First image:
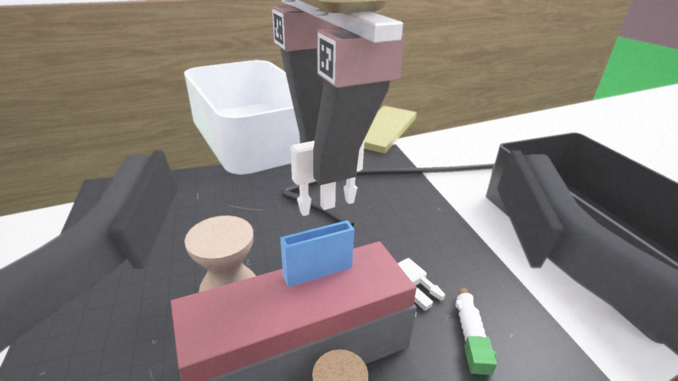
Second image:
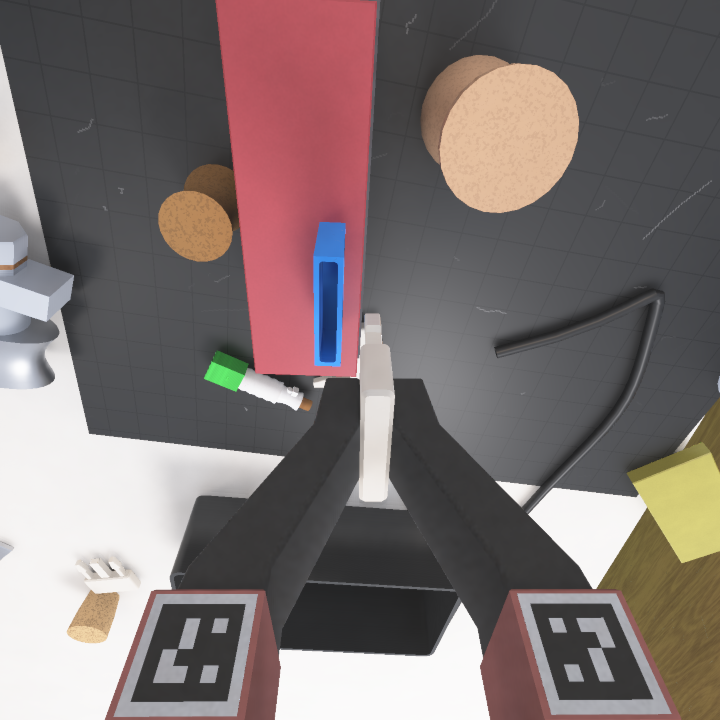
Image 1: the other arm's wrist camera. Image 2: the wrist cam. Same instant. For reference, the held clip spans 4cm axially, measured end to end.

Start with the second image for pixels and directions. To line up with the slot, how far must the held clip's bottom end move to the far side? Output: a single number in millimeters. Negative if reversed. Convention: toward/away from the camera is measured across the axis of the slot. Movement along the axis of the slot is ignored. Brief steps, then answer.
The second image: leading end at (370, 356), slot at (328, 315)
The first image: leading end at (327, 206), slot at (318, 233)
Let g be the gap along the axis, d the offset away from the second image's camera, and s the offset to the right in the second image
s ≈ 13.4 mm
In the second image it looks 11.1 mm out along the axis: 0.51 g + 0.86 d - 0.08 s = 11.1
In the first image it looks 14.4 mm out along the axis: 0.77 g + 0.24 d + 0.59 s = 14.4
Solving: g = 4.9 mm, d = 11.2 mm
=> -11.2
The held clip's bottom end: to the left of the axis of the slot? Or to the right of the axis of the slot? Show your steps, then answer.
Leading end at (370, 356), slot at (328, 315)
Gap along the axis ≈ 4.9 mm
Pushed straight in, it lands at (370, 347)
Its miss has a component of 43.1 px right
Scale that way ≈ 3.22 px/mm
Offset = 43.1 / 3.22 = 13.4 mm
=> right
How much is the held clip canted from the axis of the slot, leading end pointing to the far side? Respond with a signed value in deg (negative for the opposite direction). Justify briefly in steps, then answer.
If it were straight, the held clip would be seen about 35° from end-on
It's seen about 35° from end-on
Its back end leans 35 - 35 = 0°
=> 0
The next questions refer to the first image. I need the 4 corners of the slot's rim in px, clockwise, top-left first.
(284, 238), (346, 222), (350, 228), (287, 245)
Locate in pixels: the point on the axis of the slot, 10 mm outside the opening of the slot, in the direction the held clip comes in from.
(317, 218)
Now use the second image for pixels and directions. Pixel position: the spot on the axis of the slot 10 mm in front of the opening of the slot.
(326, 333)
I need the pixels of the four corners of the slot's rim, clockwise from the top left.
(318, 261), (338, 262), (336, 362), (319, 362)
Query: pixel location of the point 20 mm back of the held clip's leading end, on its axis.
(372, 398)
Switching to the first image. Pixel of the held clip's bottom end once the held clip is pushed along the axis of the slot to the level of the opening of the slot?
(327, 214)
